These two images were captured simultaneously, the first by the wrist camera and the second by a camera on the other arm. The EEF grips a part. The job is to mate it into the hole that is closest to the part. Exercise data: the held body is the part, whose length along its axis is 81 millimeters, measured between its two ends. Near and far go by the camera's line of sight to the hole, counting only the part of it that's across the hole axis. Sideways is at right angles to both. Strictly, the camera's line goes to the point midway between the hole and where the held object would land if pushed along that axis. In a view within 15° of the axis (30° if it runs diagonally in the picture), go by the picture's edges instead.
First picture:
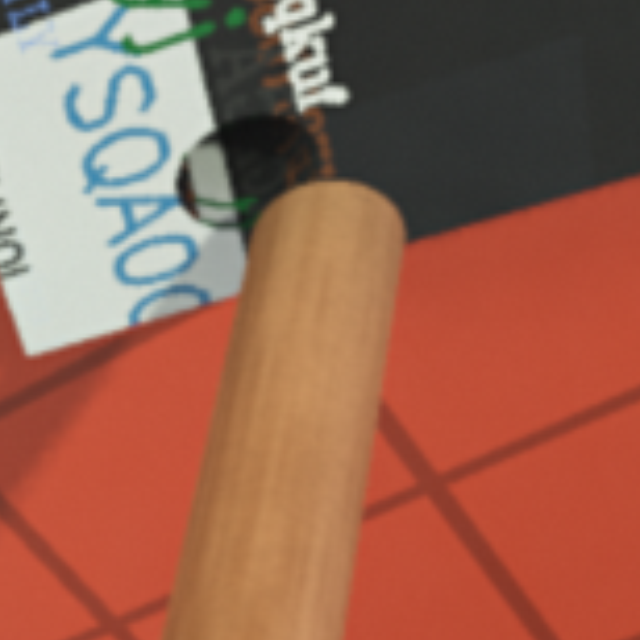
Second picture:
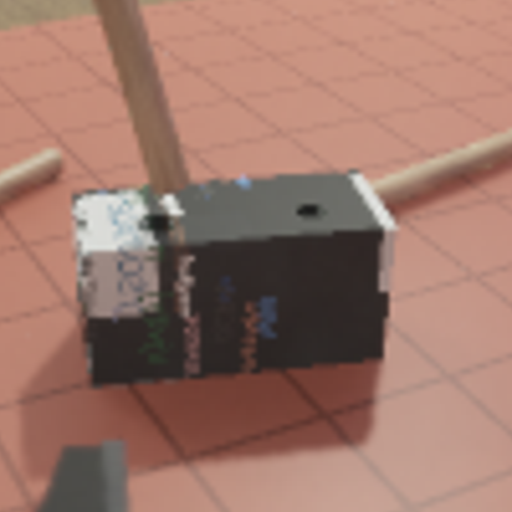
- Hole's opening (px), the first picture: (247, 173)
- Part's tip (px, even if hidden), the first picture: (327, 238)
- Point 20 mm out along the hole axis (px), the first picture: (288, 349)
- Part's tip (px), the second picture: (171, 186)
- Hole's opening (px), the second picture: (156, 224)
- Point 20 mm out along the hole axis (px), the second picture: (154, 148)
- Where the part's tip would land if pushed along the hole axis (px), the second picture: (172, 222)
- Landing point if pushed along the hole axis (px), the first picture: (305, 155)
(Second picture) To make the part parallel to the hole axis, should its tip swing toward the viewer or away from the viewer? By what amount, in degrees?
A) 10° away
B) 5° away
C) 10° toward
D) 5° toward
B
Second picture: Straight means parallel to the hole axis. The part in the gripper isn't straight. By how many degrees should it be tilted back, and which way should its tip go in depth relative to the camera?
5°, tip away from the camera
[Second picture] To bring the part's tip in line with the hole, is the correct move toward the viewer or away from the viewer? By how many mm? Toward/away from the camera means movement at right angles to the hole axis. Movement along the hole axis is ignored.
Toward, 0.6 mm
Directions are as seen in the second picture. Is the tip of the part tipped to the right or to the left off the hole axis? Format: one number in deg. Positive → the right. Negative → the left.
14
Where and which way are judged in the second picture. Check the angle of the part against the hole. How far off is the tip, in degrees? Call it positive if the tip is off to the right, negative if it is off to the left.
+14°
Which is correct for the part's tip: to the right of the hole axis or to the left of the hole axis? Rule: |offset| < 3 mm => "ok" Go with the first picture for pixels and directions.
Right
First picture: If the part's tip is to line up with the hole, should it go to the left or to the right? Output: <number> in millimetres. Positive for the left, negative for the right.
4.0
